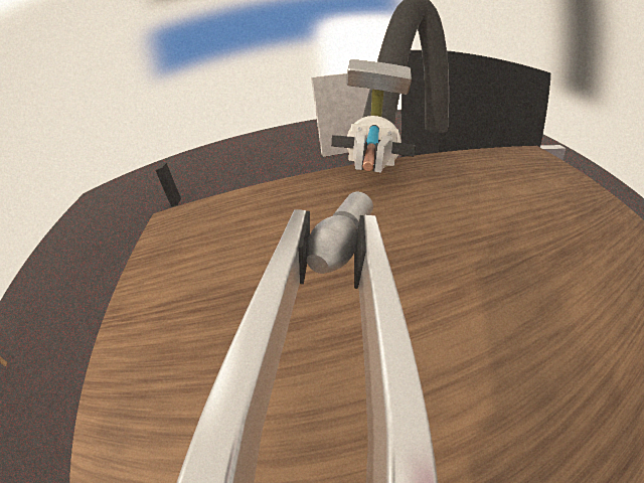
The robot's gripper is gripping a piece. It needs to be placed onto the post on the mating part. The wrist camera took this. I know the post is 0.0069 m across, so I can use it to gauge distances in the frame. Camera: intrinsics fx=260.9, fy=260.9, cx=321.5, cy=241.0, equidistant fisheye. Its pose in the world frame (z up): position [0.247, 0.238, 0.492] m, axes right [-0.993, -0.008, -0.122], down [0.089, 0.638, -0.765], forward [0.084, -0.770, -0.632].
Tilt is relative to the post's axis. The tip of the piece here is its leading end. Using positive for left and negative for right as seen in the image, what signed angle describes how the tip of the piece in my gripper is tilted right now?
-13.3°
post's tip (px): (367, 166)
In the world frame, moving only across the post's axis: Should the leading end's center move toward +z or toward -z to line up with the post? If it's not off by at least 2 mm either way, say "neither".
-z
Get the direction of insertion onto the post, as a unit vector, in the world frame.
[-0.21, -0.98, -0.04]
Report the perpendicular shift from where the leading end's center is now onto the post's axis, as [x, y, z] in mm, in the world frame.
[0.1, 0.1, -2.6]
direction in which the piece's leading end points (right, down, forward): [0.44, -0.58, 0.69]
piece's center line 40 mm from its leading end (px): (323, 256)
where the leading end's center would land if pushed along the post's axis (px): (367, 163)
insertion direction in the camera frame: [0.22, -0.61, 0.76]
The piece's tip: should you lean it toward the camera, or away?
away
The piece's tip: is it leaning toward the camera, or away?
toward
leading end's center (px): (359, 204)
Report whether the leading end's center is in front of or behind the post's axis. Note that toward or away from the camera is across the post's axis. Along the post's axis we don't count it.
in front
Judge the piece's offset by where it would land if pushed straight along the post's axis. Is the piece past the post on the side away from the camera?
No
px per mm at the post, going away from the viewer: 1.4
